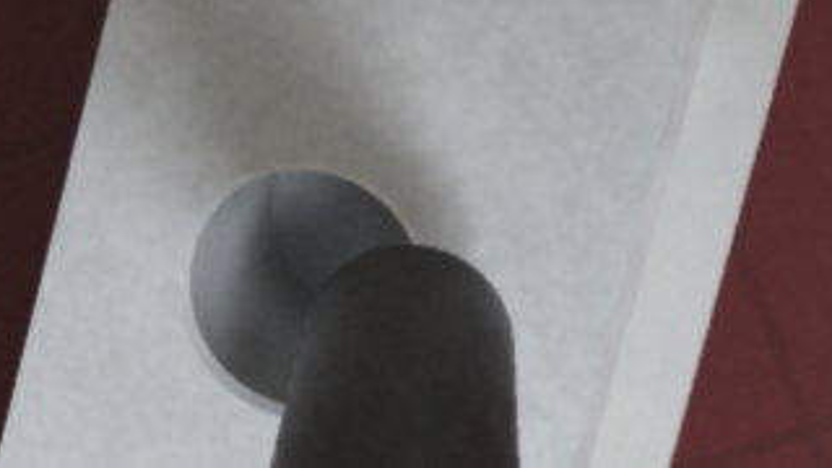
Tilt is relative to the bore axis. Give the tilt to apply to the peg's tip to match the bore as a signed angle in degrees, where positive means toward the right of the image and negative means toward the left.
+9°
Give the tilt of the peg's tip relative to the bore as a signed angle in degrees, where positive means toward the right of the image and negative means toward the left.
-9°
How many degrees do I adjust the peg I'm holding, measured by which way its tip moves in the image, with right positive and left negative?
9°
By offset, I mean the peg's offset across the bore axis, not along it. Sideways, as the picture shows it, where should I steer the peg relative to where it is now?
Further left
